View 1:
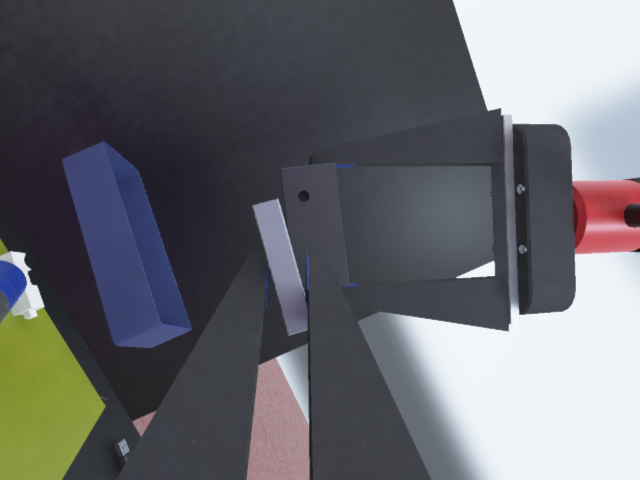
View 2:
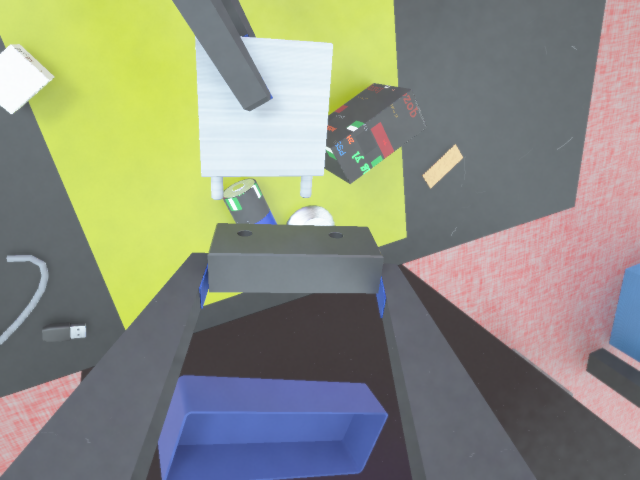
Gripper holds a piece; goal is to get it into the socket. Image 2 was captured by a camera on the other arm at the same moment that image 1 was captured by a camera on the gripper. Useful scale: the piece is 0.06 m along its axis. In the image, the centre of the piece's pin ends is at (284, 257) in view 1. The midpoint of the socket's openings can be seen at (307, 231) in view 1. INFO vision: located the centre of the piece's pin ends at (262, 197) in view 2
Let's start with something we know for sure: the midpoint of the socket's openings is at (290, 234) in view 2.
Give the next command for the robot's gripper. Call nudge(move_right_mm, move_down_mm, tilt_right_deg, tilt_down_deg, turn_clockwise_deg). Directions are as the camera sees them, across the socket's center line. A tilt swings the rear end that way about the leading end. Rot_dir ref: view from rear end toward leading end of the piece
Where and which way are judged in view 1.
nudge(11.6, -13.0, 0, 0, 9)

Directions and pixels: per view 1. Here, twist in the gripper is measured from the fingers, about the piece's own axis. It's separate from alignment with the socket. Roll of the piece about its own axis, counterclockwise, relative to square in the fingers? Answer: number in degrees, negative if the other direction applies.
18.0

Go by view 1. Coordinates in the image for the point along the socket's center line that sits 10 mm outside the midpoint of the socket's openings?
(308, 231)

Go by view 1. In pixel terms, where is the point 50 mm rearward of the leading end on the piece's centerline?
(283, 265)

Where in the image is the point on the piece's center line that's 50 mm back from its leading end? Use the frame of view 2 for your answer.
(264, 68)

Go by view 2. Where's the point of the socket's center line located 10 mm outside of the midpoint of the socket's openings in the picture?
(292, 210)

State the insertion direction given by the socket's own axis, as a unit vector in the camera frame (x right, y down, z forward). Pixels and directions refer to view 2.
[-0.07, 0.91, 0.41]

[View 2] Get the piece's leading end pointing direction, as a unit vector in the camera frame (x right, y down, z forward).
[-0.07, 0.91, 0.41]

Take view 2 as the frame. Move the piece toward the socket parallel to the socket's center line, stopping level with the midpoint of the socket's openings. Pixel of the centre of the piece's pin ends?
(262, 221)

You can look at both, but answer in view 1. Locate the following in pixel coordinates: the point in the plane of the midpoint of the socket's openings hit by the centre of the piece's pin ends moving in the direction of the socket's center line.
(285, 256)
